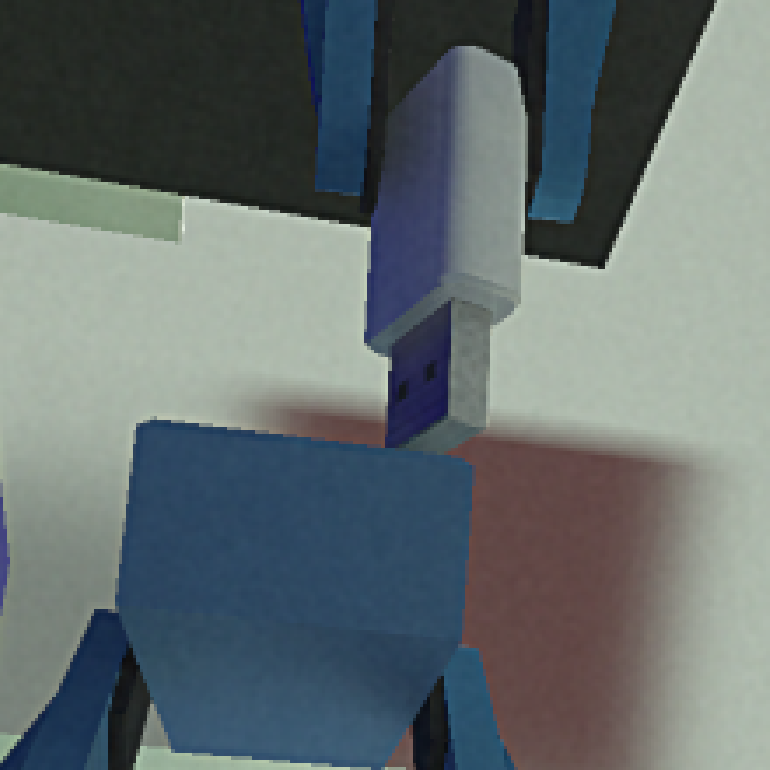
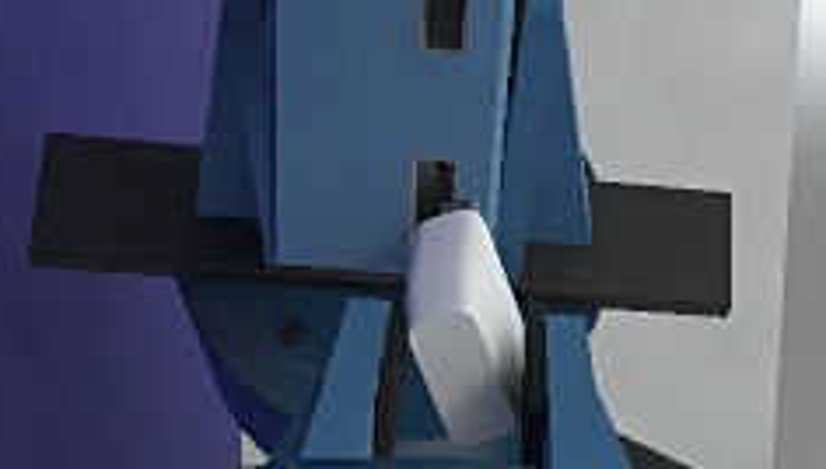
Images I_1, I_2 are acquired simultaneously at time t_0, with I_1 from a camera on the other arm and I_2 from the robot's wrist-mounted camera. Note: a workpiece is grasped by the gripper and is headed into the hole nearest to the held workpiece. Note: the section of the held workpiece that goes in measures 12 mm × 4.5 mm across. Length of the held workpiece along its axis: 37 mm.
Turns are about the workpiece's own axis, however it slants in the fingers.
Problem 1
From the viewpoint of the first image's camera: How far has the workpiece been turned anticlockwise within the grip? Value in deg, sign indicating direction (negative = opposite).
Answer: -23
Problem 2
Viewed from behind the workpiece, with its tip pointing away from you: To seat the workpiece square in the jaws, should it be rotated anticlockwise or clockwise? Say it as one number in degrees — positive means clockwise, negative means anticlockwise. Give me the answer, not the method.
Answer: 23
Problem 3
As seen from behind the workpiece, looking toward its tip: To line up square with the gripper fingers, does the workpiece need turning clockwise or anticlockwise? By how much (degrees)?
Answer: 23° clockwise
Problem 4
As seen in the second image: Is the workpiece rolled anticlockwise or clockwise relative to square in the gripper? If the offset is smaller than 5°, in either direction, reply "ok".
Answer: Anticlockwise
